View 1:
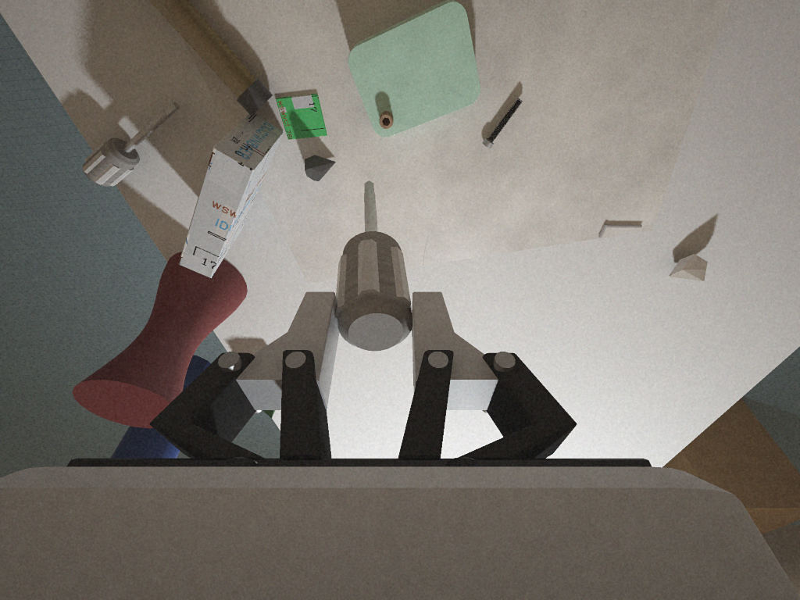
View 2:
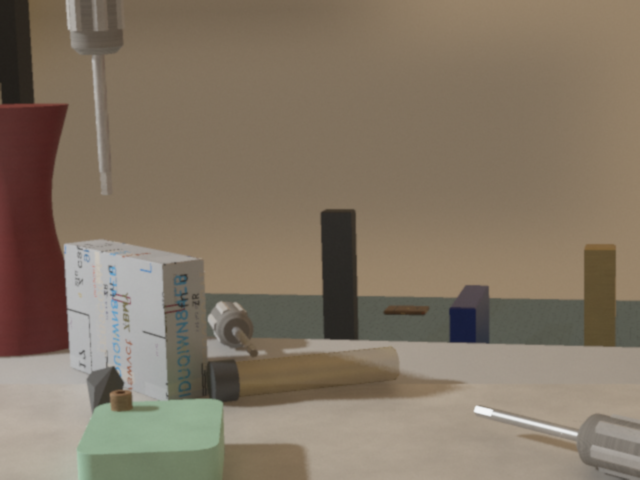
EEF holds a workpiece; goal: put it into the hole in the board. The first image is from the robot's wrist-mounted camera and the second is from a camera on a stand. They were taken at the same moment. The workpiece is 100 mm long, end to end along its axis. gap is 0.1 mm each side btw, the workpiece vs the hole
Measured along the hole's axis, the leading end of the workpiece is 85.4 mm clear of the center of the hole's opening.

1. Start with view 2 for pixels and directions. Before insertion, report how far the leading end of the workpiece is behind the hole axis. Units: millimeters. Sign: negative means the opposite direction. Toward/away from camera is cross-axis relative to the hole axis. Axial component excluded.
6.5

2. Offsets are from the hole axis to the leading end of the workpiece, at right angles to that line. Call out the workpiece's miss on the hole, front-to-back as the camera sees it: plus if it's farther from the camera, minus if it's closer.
+6.5 mm

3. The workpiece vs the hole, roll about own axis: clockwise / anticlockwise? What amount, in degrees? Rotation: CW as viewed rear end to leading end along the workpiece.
Can't tell exactly from this view: probably between 27° clockwise and 3° anticlockwise. I'd look again from closer, or from another side.

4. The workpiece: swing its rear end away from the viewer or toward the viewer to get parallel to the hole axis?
away

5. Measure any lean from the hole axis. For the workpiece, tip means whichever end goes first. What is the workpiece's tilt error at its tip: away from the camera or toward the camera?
The tip is off by 6° away from the camera.

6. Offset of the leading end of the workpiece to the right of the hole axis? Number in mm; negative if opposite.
-1.7

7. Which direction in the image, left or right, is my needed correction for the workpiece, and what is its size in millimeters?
Right, 1.7 mm
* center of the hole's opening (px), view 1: (386, 121)
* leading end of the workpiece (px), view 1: (369, 185)
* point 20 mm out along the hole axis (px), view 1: (384, 131)
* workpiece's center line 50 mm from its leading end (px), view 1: (371, 238)
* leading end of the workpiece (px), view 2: (107, 194)
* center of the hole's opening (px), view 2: (121, 392)
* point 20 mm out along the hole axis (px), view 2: (118, 347)
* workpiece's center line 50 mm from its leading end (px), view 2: (99, 76)
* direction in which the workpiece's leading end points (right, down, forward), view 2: [0.02, 0.97, 0.24]
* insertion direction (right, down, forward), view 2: [0.03, 0.99, 0.14]
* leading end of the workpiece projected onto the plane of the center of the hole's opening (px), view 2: (116, 388)
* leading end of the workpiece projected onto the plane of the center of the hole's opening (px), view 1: (378, 128)

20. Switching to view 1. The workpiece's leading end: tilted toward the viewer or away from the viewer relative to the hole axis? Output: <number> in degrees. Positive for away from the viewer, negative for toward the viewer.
3

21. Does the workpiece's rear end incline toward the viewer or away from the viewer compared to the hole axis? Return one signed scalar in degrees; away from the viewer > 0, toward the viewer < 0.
-3
